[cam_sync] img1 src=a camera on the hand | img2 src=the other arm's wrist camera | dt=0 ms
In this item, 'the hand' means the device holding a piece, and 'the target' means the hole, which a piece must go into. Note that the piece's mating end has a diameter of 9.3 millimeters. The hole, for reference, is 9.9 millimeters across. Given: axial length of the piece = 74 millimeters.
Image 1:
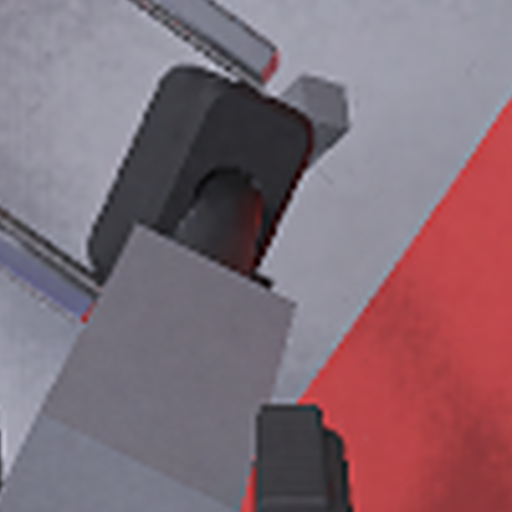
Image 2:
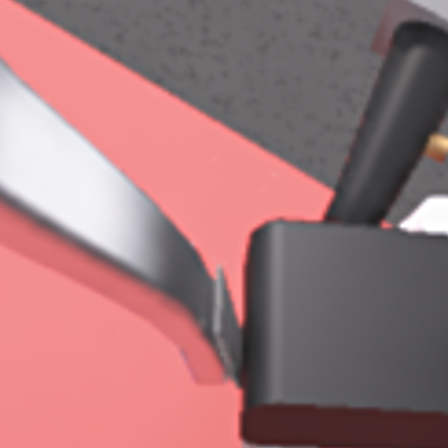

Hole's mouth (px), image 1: (227, 200)
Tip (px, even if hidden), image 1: (231, 204)
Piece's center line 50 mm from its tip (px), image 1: (153, 399)
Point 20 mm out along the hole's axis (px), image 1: (262, 227)
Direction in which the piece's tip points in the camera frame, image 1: [0.28, -0.42, 0.86]
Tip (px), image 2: (346, 232)
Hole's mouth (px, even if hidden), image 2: (346, 250)
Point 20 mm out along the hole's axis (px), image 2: (344, 142)
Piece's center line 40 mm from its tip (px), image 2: (447, 23)
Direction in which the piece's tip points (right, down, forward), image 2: [-0.41, 0.89, -0.17]
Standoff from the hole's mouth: 3.1 mm
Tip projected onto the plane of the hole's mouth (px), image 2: (346, 249)
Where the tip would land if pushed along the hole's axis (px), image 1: (226, 200)

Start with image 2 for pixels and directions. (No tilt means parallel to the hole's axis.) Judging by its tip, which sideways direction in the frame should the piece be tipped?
Right

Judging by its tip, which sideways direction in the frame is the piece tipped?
Left

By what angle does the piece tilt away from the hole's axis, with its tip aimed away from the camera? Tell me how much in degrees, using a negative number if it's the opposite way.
10

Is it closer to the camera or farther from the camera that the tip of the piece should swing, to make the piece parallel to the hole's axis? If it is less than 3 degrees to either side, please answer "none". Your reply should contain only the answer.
Closer
